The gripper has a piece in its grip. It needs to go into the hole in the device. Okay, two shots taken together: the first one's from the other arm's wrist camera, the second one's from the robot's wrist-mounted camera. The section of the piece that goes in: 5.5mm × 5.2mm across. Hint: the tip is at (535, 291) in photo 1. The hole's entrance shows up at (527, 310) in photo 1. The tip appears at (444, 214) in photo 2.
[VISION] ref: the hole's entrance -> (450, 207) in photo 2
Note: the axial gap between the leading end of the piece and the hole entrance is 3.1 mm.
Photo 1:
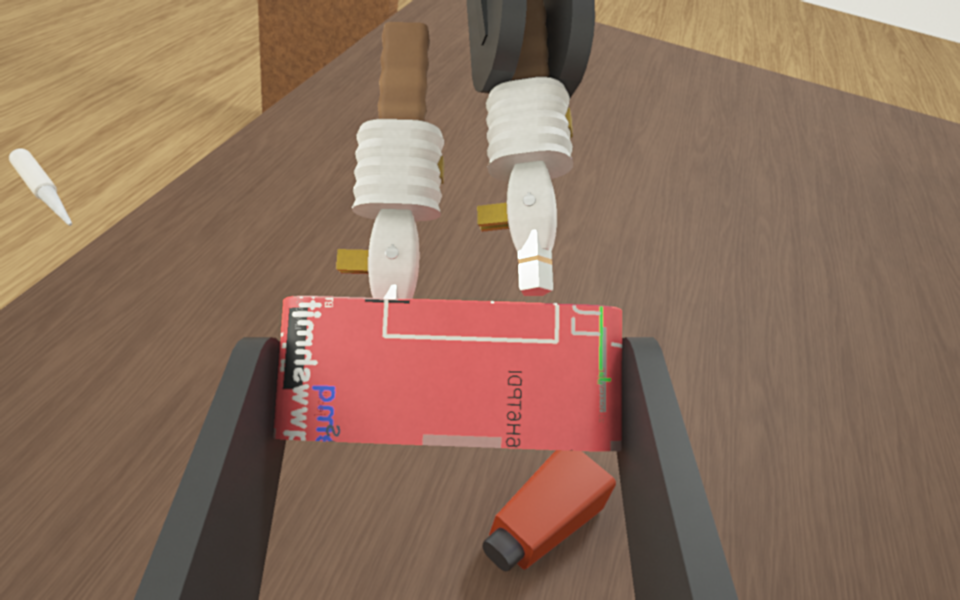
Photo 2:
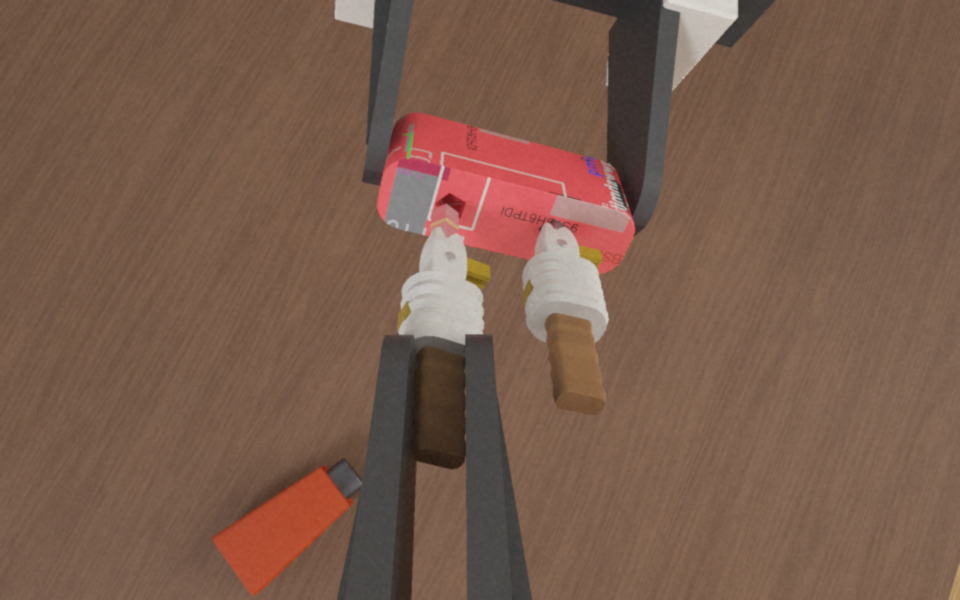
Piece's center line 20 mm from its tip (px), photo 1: (530, 180)
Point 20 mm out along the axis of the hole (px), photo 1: (530, 191)
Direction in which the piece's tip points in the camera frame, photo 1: [0.02, 0.96, -0.28]
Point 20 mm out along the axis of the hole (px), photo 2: (447, 264)
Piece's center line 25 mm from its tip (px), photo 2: (442, 306)
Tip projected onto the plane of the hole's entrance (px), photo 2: (444, 206)
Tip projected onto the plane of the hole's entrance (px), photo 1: (535, 310)

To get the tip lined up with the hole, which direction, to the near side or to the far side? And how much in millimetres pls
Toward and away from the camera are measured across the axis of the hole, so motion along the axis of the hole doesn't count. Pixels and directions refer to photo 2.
0.2 mm to the far side

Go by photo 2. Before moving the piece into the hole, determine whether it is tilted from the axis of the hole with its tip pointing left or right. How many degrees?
1° left

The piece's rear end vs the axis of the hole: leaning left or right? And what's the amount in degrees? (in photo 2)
1° right

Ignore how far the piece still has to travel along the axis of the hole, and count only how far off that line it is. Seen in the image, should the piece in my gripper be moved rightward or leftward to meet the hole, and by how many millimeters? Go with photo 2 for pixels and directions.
Rightward, 1.2 mm

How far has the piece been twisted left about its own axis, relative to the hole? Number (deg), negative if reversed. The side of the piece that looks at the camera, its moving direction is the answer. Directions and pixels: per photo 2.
-12

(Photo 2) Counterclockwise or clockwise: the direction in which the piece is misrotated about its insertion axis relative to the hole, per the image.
clockwise

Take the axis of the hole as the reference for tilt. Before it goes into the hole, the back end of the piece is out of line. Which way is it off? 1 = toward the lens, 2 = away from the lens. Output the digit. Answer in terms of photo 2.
2

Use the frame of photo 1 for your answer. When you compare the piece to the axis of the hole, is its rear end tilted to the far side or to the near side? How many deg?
8° to the far side

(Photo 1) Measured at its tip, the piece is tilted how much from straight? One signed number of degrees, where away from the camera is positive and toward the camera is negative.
-8°
